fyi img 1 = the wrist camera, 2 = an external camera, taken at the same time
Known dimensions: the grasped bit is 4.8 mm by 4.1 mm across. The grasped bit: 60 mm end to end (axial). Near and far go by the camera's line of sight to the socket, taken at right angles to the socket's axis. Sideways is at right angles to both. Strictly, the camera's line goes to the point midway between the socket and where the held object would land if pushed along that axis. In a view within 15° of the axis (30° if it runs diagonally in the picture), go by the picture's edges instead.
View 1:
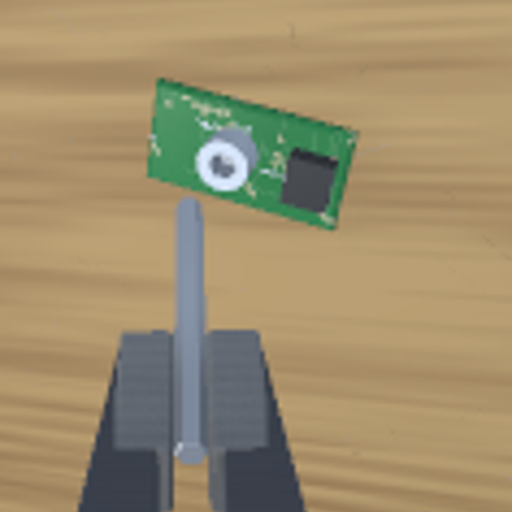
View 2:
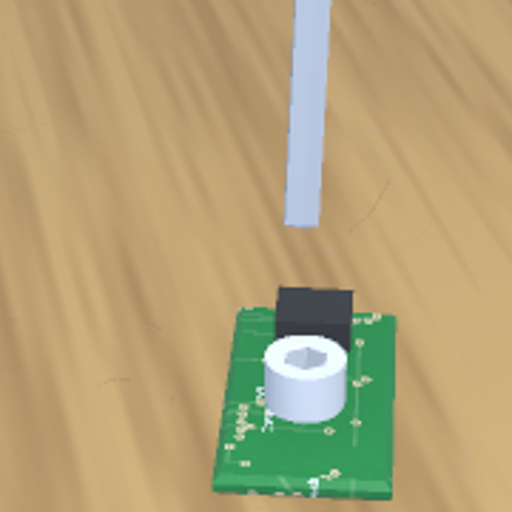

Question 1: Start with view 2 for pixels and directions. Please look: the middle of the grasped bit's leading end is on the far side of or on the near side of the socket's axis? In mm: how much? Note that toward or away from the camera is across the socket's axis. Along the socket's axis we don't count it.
0.1 mm to the far side
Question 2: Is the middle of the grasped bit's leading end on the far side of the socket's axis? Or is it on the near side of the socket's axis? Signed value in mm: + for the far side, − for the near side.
0.1
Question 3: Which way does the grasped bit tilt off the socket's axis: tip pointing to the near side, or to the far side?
near side
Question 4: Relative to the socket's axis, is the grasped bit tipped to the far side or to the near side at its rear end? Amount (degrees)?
21° to the far side
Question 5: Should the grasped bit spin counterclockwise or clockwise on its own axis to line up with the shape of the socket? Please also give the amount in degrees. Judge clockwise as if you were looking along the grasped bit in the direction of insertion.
Can't tell exactly from this view: somewhere between 16° clockwise and 17° counterclockwise. I'd look again from closer, or from another side.
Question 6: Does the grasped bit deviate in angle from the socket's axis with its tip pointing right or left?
left
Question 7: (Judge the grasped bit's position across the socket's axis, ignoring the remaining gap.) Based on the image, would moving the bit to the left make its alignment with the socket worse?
Yes
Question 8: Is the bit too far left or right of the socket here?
left
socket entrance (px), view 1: x=222, y=166
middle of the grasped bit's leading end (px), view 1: x=189, y=207
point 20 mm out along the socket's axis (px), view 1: x=186, y=213
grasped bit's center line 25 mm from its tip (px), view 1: x=190, y=291
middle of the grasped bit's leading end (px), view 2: x=300, y=225
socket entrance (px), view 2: x=305, y=356
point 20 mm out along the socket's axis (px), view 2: x=308, y=220
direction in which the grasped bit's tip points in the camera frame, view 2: [-0.08, 0.95, 0.29]
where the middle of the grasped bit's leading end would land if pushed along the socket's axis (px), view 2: x=298, y=356
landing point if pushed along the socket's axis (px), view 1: x=223, y=162
